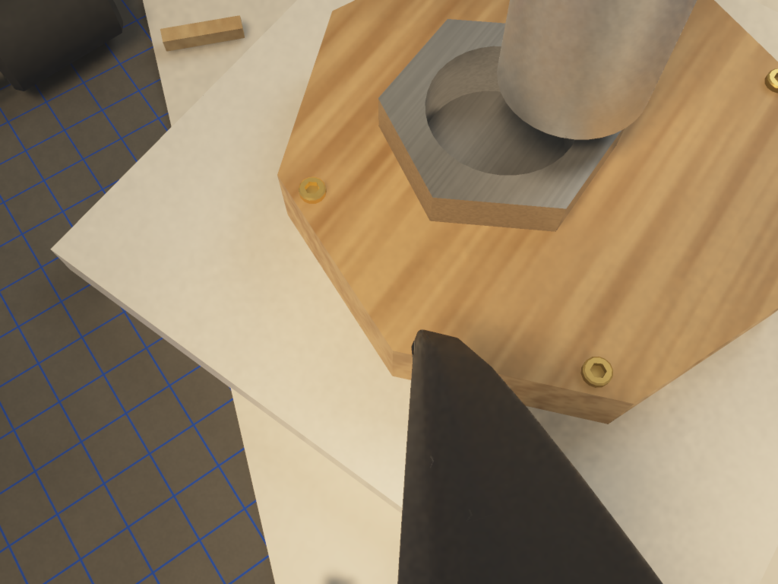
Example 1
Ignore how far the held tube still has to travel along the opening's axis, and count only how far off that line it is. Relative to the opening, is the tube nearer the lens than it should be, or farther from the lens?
Farther

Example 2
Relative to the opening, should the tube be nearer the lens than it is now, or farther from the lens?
Nearer

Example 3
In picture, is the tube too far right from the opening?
Yes

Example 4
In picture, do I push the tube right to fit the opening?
No

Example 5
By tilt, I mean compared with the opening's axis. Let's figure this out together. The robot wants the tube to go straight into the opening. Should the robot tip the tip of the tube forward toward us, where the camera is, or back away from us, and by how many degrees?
Back away from us, 2 degrees.
